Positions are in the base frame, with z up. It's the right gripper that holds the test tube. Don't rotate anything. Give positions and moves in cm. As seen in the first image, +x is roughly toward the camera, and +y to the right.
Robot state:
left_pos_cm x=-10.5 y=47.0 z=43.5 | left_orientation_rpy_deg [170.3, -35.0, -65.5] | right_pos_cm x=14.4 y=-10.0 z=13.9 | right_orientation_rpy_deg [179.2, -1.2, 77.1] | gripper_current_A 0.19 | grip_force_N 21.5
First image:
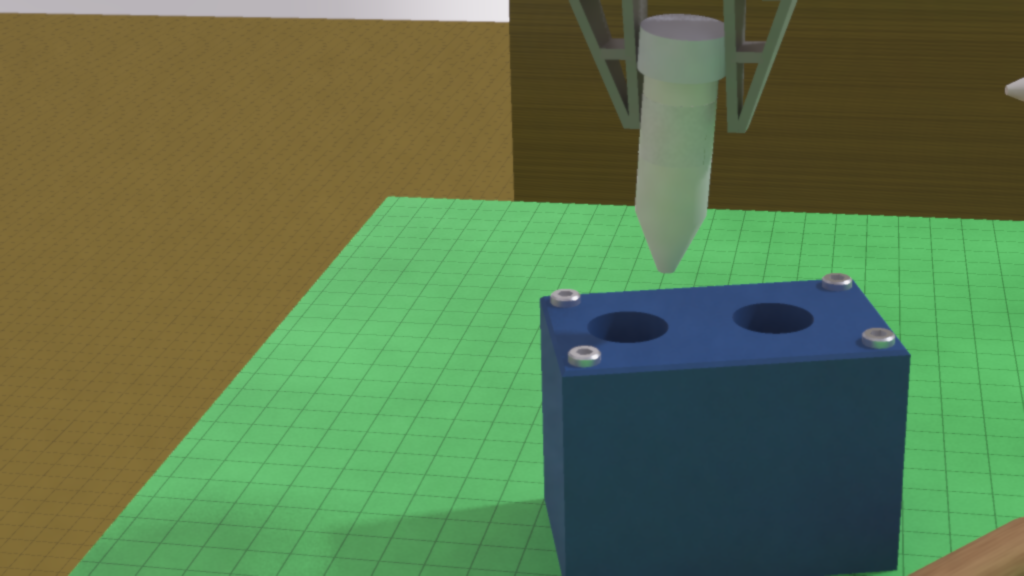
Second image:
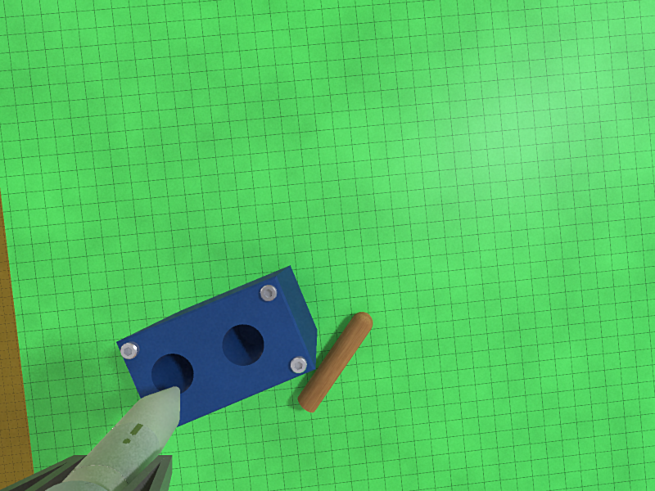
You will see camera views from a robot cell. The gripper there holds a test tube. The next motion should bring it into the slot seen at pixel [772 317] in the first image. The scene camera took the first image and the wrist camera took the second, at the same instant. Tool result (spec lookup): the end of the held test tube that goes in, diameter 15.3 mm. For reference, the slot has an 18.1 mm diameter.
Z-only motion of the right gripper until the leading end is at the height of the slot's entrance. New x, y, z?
x=14.4 y=-10.0 z=12.5
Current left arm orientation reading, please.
[170.3, -35.0, -65.5]
